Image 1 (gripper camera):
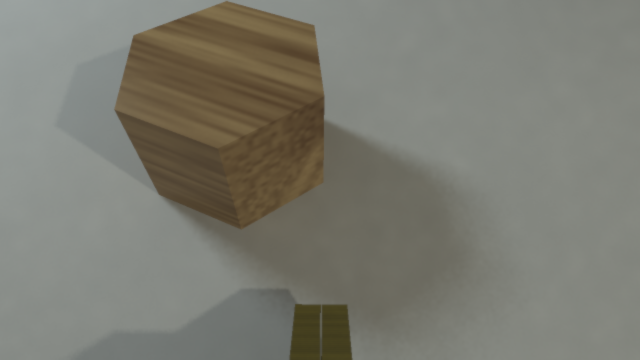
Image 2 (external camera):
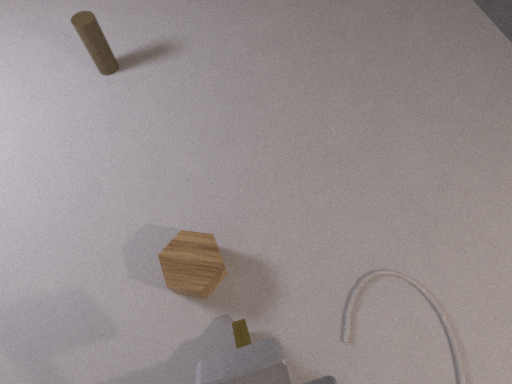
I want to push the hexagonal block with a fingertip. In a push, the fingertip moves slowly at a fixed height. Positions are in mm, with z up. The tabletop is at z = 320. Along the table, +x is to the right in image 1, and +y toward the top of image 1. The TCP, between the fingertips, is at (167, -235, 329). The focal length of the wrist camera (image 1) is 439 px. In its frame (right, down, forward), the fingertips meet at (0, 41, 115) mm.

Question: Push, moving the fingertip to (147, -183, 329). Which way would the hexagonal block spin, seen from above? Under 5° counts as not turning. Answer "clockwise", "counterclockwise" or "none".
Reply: none
